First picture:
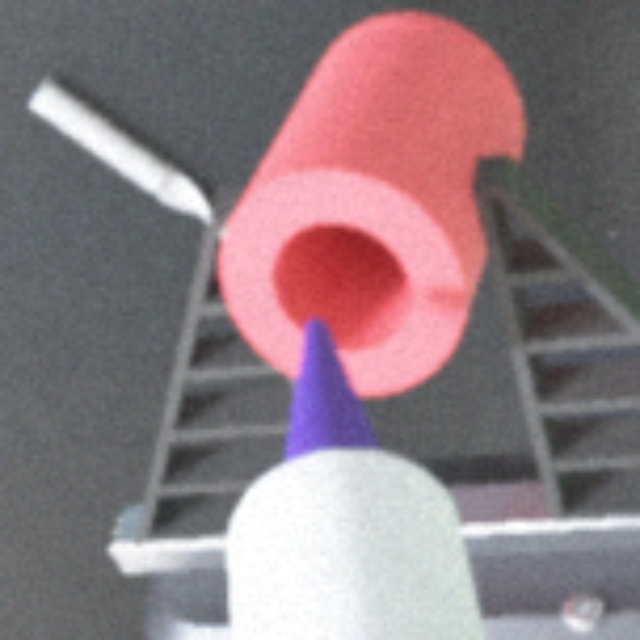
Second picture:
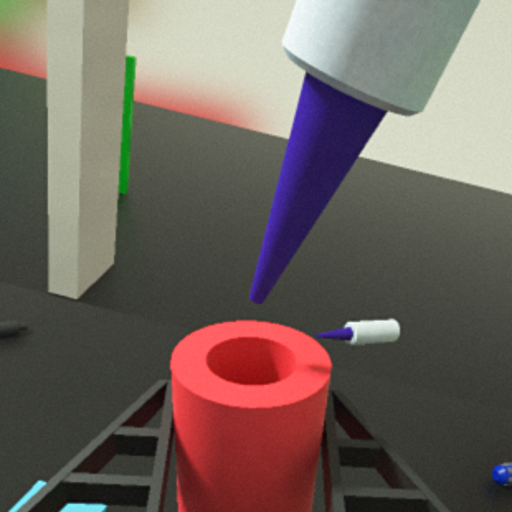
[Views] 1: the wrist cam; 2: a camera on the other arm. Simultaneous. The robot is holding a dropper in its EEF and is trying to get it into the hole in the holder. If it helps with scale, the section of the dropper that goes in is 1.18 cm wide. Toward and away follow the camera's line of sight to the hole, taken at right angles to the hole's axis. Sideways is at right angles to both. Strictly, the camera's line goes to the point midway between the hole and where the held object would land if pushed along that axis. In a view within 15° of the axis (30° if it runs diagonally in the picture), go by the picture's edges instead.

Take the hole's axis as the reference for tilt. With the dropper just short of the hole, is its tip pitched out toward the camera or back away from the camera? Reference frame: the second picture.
Back away from the camera

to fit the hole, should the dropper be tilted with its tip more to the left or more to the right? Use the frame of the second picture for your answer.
right

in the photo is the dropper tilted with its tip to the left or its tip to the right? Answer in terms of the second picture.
left

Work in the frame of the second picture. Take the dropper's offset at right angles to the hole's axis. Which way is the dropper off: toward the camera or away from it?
Away from the camera, 2 mm.

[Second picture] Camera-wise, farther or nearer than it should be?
Farther
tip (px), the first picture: (316, 328)
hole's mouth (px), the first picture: (341, 288)
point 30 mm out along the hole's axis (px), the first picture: (262, 462)
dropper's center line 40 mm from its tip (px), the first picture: (351, 592)
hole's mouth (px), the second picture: (251, 359)
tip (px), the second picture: (256, 299)
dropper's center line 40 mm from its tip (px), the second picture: (377, 22)
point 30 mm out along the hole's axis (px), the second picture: (259, 173)
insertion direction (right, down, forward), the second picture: [-0.05, 0.81, 0.58]
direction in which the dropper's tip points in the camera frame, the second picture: [-0.37, 0.73, 0.58]
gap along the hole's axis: 1.0 cm
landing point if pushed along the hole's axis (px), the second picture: (253, 354)
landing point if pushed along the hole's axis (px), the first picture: (341, 275)
